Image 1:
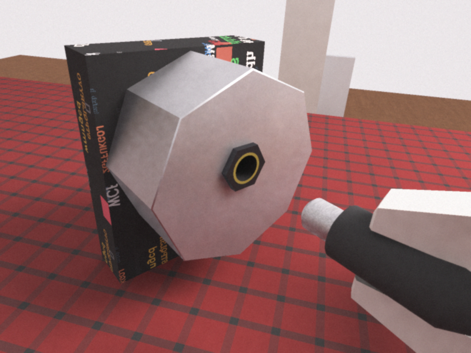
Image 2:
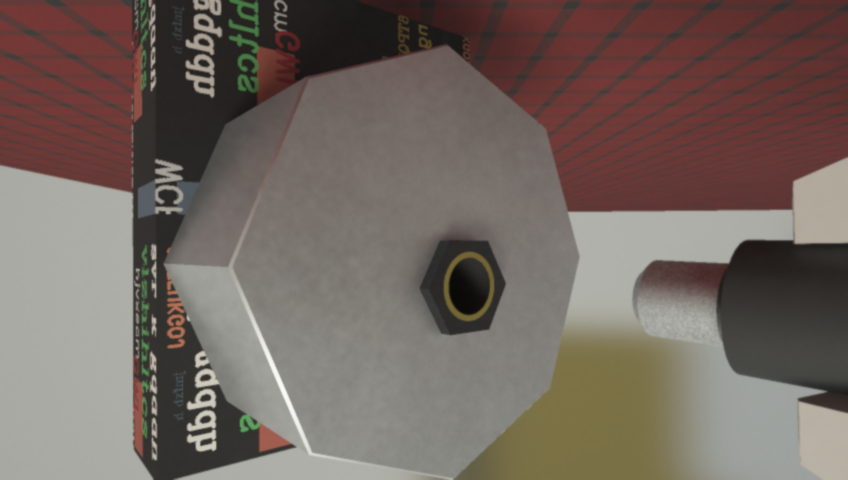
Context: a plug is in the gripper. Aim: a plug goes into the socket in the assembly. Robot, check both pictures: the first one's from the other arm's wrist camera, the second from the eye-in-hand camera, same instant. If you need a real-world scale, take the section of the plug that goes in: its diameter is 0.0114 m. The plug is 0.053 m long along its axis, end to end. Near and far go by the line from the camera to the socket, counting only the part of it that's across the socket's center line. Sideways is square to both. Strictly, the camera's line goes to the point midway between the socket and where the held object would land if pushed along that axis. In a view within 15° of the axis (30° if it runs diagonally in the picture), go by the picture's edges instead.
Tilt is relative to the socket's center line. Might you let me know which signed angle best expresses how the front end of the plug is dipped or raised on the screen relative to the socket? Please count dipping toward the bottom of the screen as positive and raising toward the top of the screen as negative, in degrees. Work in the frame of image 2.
-2°

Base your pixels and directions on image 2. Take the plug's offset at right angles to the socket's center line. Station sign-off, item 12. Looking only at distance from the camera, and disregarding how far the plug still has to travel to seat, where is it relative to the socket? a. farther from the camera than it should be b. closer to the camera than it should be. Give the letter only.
a

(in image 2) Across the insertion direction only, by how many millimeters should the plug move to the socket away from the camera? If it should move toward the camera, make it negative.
-3.1 mm

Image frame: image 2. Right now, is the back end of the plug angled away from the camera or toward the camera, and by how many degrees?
Away from the camera, 2 degrees

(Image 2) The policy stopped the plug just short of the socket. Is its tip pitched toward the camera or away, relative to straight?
Its tip is pitched toward the camera.
